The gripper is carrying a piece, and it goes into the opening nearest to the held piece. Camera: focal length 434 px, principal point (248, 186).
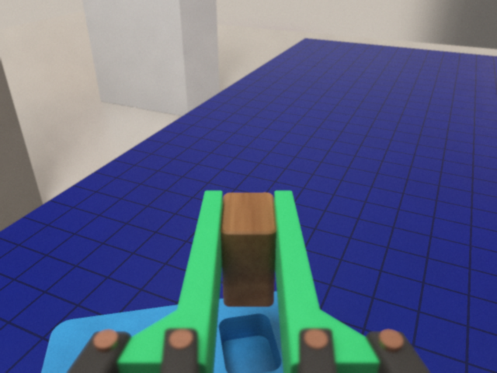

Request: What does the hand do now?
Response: Turn the piece 11° anticlockwise, as seen from its top. Then guide it straight in.
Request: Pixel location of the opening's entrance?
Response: (248, 342)
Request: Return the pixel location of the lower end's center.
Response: (248, 283)
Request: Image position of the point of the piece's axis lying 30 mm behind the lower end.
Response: (248, 212)
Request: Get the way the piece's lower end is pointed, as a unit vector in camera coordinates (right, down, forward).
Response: [0.00, 0.87, 0.50]
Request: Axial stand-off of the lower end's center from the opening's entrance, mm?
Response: 30.9 mm
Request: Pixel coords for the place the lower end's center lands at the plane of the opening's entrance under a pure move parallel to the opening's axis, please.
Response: (248, 342)
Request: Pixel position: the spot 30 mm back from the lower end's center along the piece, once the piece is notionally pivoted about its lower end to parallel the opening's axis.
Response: (248, 213)
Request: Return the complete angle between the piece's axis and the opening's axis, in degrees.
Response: 1°
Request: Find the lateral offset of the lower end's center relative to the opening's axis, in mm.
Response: 0.0 mm
